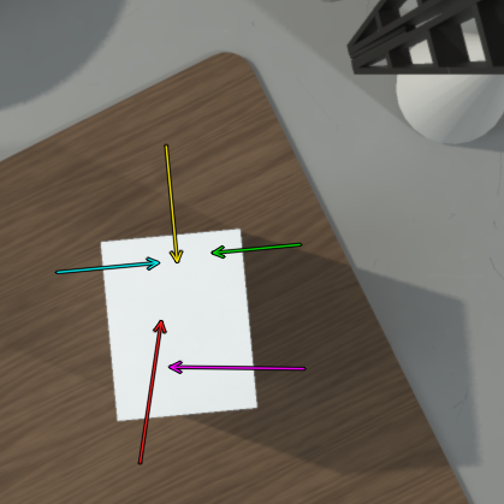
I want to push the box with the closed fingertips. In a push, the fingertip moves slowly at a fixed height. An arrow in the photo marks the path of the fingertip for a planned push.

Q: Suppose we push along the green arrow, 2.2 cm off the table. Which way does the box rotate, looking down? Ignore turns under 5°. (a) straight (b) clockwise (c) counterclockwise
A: c
